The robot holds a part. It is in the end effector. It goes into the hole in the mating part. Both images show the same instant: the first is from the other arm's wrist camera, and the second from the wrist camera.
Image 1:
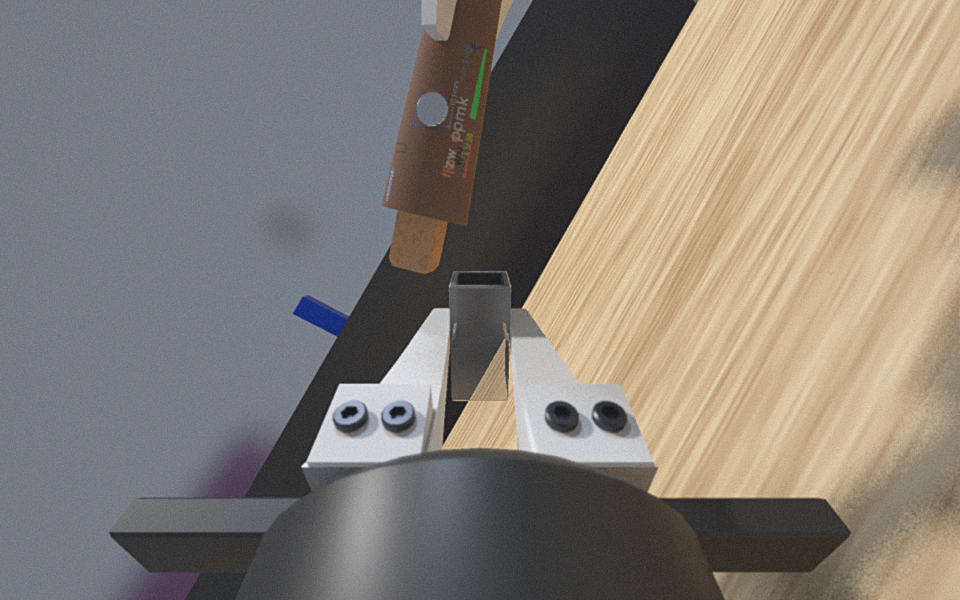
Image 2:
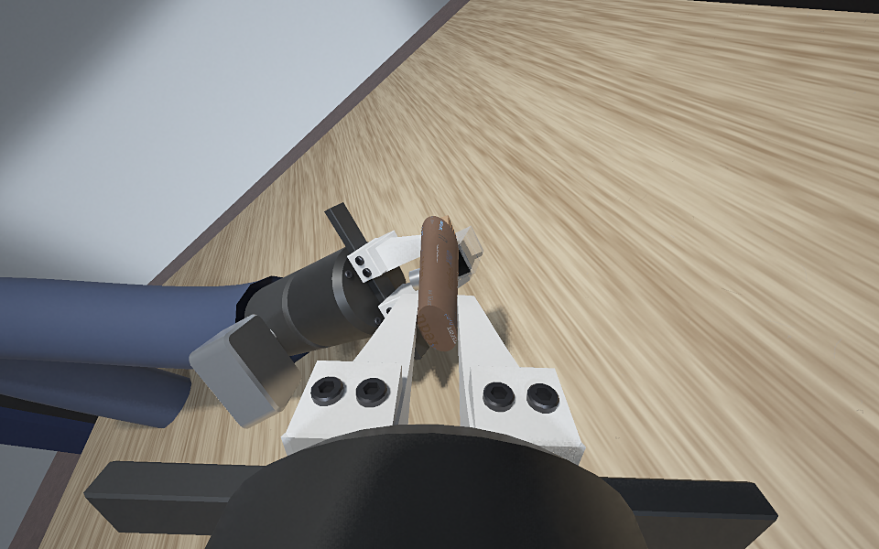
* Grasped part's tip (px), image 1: [413, 268]
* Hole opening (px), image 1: [480, 278]
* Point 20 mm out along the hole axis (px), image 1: [480, 207]
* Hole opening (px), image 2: [452, 265]
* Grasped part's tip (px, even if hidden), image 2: [440, 228]
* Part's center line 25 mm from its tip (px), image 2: [439, 252]
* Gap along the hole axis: 0.002 m
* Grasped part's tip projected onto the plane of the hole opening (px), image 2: [441, 227]
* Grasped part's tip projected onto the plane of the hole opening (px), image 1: [414, 274]
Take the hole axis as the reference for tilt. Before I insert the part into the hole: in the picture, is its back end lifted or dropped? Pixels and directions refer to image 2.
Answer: Dropped
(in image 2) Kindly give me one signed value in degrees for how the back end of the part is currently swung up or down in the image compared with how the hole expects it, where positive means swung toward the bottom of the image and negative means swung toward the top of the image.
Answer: +8°
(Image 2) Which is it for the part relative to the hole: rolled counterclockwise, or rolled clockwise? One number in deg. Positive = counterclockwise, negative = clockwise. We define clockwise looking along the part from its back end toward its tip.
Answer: -9
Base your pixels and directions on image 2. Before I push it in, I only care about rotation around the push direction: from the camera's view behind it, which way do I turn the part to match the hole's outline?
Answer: Counterclockwise
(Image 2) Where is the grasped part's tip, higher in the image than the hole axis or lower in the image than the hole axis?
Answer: Higher
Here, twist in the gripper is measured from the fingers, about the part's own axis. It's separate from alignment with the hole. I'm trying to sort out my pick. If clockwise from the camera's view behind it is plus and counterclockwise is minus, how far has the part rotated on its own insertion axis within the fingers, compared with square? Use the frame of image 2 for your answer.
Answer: -22°
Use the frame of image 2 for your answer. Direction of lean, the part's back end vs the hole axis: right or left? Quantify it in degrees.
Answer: 13 degrees right
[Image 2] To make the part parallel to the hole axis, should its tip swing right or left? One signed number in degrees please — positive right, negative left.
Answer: 13
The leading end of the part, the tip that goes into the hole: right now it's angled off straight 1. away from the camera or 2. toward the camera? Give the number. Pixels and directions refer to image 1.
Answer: 2
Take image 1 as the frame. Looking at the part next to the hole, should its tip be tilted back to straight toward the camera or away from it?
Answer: Its tip should be tilted back away from the camera.
